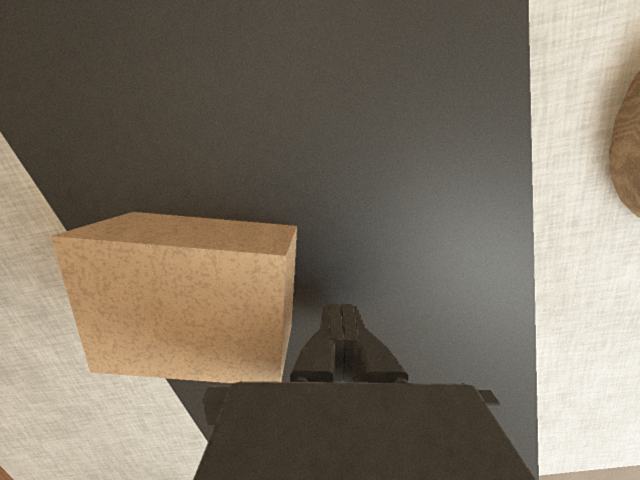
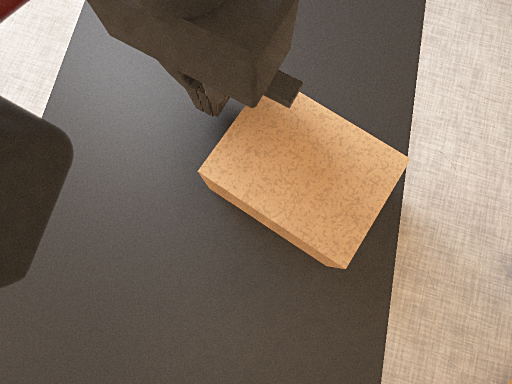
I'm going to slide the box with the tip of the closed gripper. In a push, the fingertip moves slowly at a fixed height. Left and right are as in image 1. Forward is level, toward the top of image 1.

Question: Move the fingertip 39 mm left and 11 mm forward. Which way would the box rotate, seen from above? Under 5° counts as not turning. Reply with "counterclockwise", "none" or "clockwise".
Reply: none

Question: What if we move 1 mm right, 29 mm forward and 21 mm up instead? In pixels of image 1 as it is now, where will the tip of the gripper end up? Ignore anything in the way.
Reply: [347, 299]
